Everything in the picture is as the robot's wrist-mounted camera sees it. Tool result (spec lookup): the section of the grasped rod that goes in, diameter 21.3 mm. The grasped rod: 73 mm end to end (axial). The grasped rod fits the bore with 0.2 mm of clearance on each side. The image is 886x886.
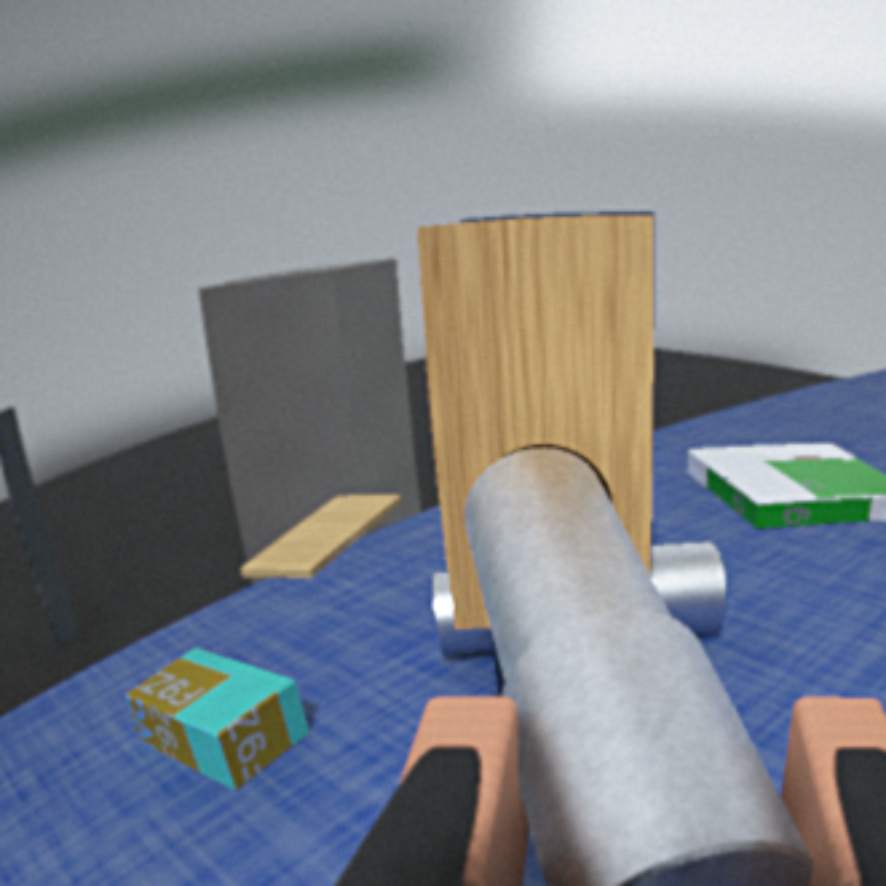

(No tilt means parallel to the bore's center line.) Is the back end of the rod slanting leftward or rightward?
It slants rightward.

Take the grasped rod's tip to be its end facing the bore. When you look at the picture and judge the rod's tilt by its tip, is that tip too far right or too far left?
The tip is too far left.

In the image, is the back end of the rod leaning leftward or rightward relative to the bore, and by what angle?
Rightward, 19°

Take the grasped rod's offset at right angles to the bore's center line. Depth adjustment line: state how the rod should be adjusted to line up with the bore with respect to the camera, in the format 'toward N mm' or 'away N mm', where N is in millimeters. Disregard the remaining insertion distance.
away 2.0 mm

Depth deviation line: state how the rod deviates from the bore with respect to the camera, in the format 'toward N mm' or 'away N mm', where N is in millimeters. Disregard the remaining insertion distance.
toward 2.0 mm

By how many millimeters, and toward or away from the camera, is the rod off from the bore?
2.0 mm toward the camera.

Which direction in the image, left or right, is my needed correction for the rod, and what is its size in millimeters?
Right, 1.4 mm

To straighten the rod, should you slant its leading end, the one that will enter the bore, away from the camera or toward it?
away

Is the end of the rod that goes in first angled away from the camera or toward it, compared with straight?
toward
